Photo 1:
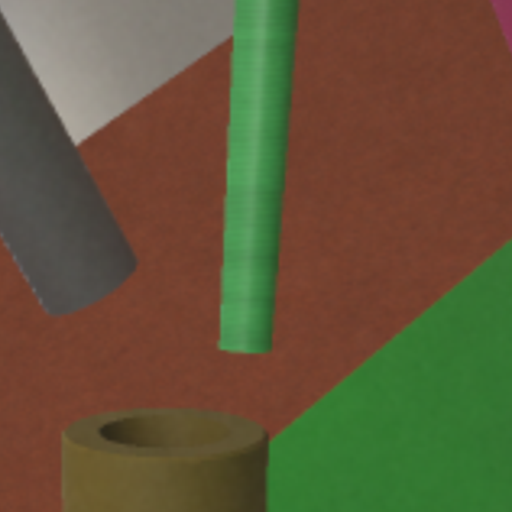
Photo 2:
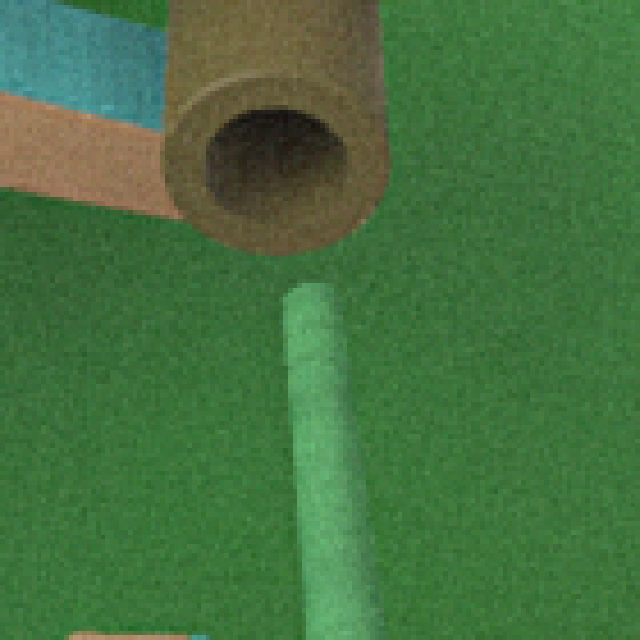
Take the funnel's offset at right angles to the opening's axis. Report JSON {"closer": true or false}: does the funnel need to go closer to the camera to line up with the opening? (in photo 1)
{"closer": true}

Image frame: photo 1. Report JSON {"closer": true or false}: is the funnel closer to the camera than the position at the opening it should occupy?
{"closer": false}

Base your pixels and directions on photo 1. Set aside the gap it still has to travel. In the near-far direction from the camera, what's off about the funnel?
It's too far from the camera.

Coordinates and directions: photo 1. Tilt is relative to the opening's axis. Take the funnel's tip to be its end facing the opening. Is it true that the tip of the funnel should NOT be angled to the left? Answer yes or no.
yes

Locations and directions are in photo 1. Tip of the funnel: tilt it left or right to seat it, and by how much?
Right by 3°

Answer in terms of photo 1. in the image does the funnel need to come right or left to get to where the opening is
left

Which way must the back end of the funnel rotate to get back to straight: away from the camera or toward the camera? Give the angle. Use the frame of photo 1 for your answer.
Toward the camera, 5°

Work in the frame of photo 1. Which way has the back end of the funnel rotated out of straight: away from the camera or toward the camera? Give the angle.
Away from the camera, 5°

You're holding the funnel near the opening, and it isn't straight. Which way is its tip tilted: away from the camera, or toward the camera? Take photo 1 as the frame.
toward
